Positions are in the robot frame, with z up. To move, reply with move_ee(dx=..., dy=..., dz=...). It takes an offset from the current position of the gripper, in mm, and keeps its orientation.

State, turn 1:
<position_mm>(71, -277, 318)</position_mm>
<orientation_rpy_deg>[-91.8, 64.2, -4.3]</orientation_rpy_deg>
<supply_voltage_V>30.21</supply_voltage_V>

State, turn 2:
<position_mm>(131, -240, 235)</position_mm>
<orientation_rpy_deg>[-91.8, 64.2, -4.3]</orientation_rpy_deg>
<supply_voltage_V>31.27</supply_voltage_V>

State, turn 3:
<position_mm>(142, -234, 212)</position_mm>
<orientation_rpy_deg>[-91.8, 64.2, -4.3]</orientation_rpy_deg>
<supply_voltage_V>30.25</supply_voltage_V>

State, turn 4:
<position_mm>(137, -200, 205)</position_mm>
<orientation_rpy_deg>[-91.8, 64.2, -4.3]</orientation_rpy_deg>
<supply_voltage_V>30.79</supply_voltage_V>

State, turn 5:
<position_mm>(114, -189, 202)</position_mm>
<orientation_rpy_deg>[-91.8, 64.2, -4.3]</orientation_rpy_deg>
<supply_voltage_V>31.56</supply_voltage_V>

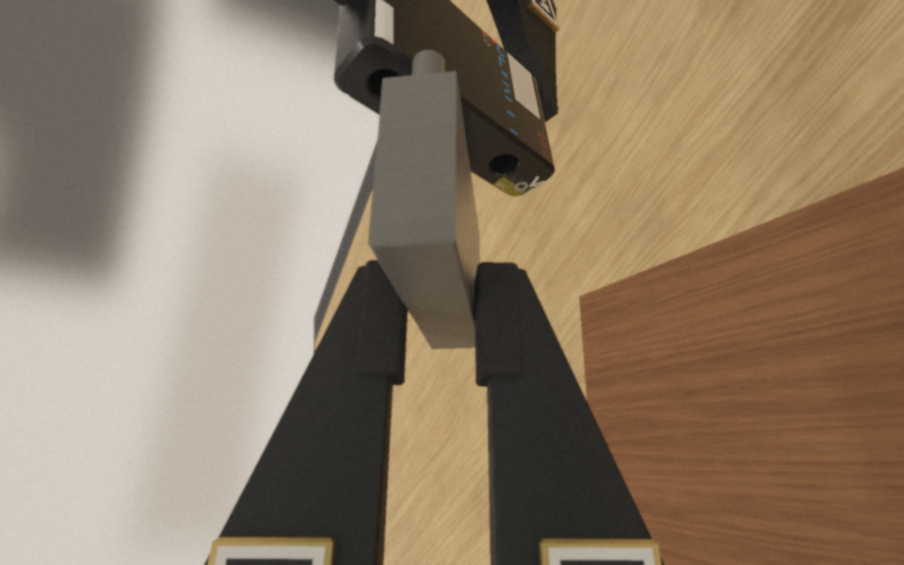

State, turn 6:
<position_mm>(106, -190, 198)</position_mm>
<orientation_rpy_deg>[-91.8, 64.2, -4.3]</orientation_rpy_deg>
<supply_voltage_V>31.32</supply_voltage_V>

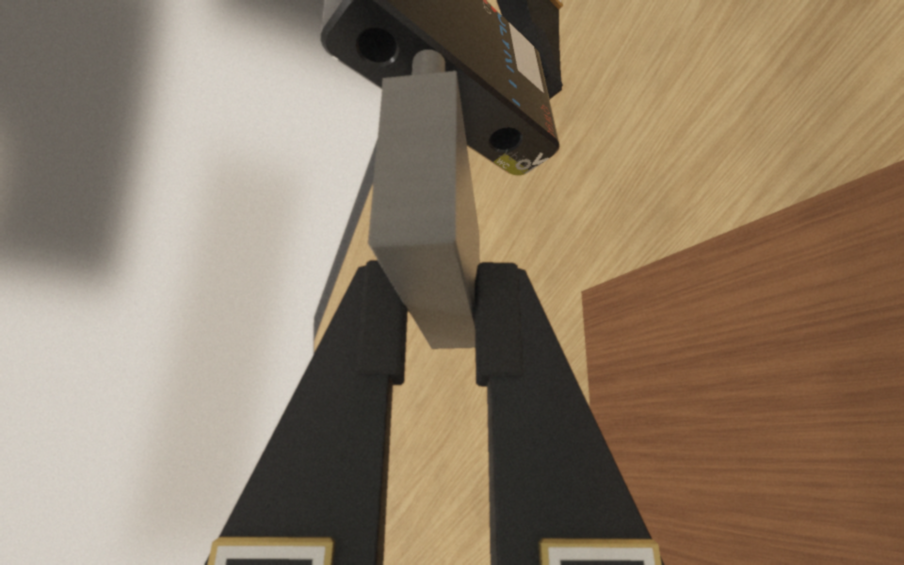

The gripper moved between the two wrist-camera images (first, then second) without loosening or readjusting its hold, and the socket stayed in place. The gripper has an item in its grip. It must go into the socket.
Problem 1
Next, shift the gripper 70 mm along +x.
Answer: move_ee(dx=70, dy=0, dz=0)
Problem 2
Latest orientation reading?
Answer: [-91.8, 64.2, -4.3]
